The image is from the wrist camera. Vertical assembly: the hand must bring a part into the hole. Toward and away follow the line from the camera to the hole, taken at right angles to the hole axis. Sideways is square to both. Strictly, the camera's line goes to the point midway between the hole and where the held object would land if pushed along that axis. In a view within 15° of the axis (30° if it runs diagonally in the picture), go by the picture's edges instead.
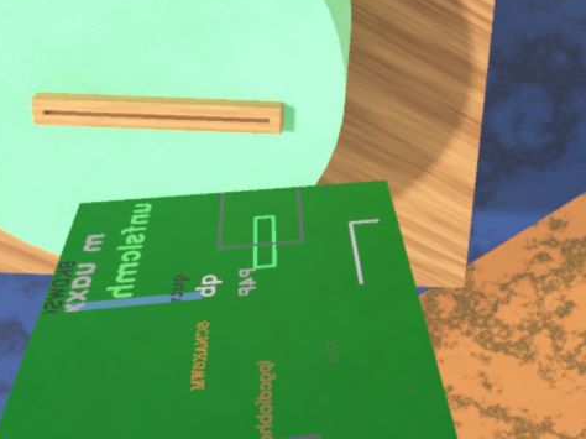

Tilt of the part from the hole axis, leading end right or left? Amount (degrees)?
Left, 7°

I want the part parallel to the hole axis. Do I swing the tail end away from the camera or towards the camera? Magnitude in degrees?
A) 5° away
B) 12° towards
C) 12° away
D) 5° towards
A

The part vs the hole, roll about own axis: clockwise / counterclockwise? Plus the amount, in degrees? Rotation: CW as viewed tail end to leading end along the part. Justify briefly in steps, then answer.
Across its leading end, its midline runs from (88, 203) to (379, 181)
Matched to the hole, that would run from (88, 199) to (379, 185)
So it's rolled about 2° counterclockwise
So: Counterclockwise, 2°

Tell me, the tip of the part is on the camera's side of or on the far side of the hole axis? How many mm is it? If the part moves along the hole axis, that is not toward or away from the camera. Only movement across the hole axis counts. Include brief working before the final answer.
Leading end at (237, 192), hole at (156, 117)
Gap along the axis ≈ 47.9 mm
Pushed straight in, it lands at (272, 72)
Its miss has a component of 83.8 px towards the camera
Scale that way ≈ 3.65 px/mm
Offset = 83.8 / 3.65 = 23.0 mm
So: Camera's side, 23.0 mm
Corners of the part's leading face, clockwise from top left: (88, 201), (379, 179), (379, 183), (88, 205)
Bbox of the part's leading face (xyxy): [88, 179, 379, 205]
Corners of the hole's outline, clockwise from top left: (48, 111), (264, 119), (264, 123), (48, 115)
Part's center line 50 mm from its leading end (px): (227, 431)
